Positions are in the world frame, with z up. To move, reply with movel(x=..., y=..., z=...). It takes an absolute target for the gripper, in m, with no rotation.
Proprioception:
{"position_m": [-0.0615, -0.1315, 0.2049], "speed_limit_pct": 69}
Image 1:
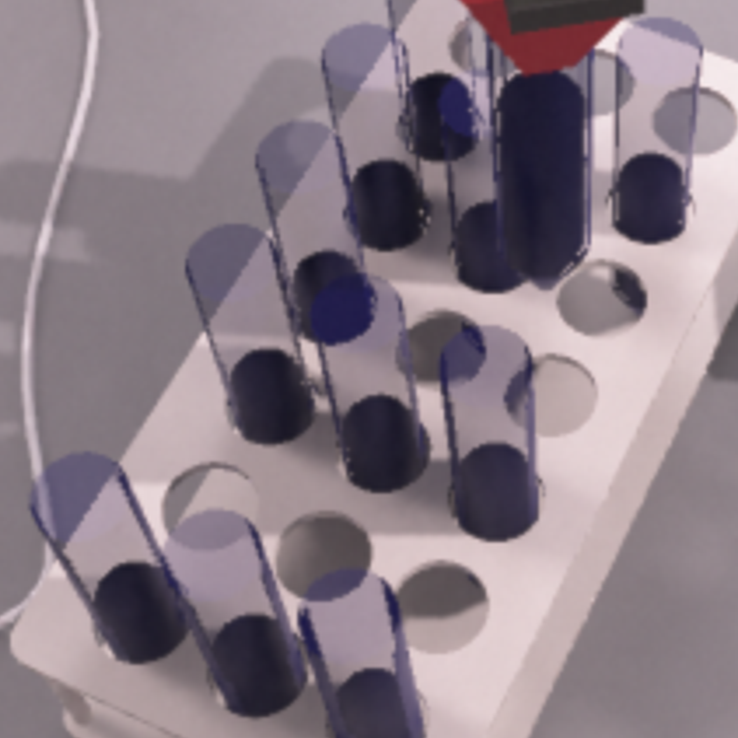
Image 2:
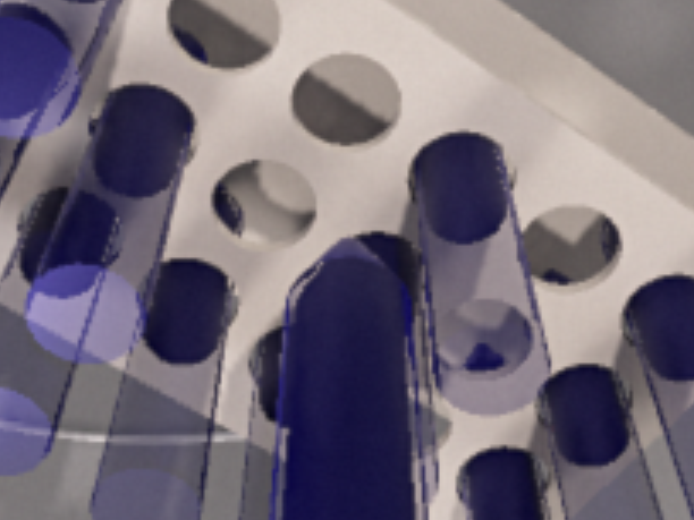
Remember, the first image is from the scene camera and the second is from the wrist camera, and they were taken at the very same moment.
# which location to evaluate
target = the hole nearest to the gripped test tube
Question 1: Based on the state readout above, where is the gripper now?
[-0.0615, -0.1315, 0.2049]
